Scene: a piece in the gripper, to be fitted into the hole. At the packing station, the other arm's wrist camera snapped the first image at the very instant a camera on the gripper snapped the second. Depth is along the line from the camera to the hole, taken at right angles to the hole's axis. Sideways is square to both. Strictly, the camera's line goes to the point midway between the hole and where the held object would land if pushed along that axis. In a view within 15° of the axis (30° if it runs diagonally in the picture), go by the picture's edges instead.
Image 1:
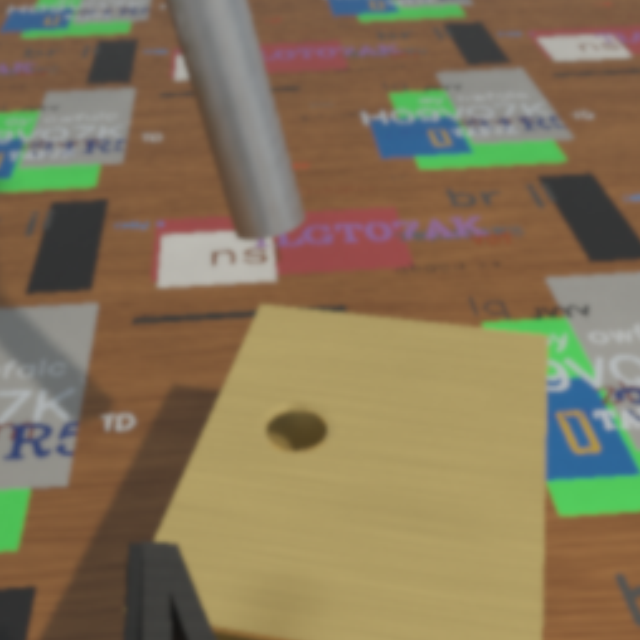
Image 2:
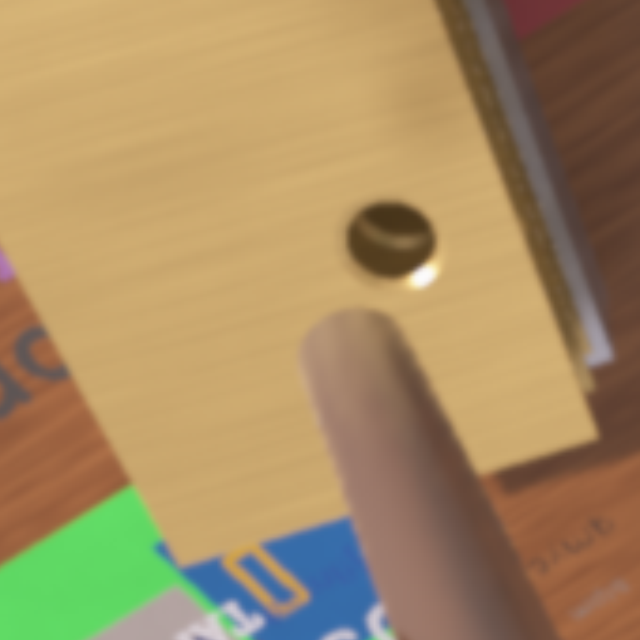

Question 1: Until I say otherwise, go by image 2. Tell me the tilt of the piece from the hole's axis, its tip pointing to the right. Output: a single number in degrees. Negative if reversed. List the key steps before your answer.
Tip at (354,356)
50 mm back along its center line: (450,578)
If it were straight, that would be at (293,589)
The difference has a component of 150.7 px to the right
At about 10.81 px/mm, that's 150.7 / 10.81 = 13.9 mm
Its tail end leans asin(13.9 / 50) = 16° that way, so its tip points to the left
Answer: -16

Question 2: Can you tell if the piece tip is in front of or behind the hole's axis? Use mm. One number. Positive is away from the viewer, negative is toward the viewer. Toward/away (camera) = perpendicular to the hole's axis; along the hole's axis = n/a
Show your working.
Image 2: tip at (354,356), hole at (391,242)
Image 1: tip at (270,225), hole at (296,426)
Let g be the gap along the axis, d the offset away from image 2's camera, and s the offset to the right in image 2
s ≈ -0.9 mm
In image 2 it looks 14.9 mm out along the axis: 0.39 g + 0.92 d = 14.9
In image 1 it looks 37.3 mm out along the axis: 0.76 g + 0.45 d + 0.47 s = 37.3
Solving: g = 53.5 mm, d = -6.5 mm
Answer: -6.5
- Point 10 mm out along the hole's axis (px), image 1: (295,390)
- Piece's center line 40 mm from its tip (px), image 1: (210,14)
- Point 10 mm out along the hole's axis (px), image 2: (384,266)
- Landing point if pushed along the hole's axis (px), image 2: (394,206)
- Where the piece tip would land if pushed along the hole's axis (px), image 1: (279,441)
